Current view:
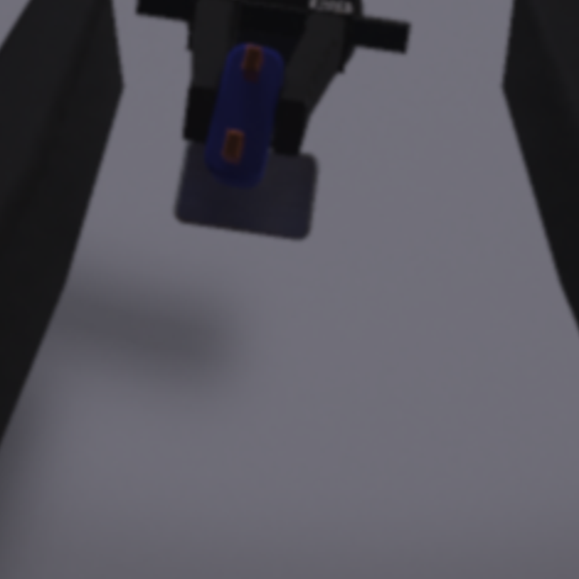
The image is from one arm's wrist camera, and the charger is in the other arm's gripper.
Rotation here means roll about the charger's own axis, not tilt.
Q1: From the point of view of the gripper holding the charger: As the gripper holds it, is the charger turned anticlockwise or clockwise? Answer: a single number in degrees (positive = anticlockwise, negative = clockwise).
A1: 3
